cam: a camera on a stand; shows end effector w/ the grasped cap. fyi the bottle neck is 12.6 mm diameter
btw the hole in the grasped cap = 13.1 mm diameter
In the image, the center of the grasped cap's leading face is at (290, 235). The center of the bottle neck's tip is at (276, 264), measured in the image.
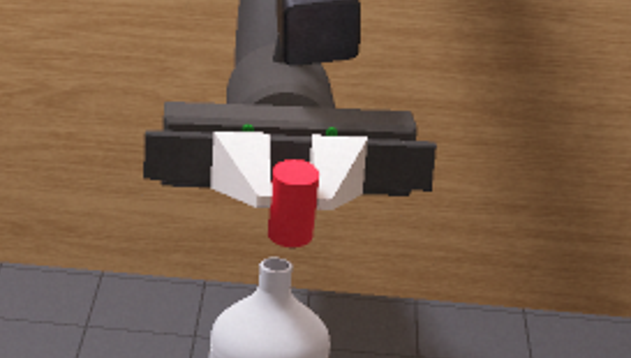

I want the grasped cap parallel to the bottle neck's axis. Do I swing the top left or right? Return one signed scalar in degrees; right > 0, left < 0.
-0.7
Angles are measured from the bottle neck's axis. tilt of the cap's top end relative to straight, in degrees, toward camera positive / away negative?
+8.2°
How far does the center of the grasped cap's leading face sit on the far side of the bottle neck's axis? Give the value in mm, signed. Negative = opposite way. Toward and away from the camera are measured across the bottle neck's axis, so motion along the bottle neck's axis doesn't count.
-2
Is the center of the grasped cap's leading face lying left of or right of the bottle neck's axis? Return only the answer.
right
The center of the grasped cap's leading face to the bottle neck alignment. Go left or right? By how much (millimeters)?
left, 4 mm
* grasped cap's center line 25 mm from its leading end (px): (295, 181)
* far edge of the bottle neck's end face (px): (276, 257)
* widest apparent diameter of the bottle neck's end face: 32 px
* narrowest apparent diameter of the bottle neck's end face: 15 px
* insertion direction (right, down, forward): [-0.01, 0.89, 0.46]
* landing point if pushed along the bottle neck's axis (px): (287, 268)
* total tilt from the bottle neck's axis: 8.2 degrees
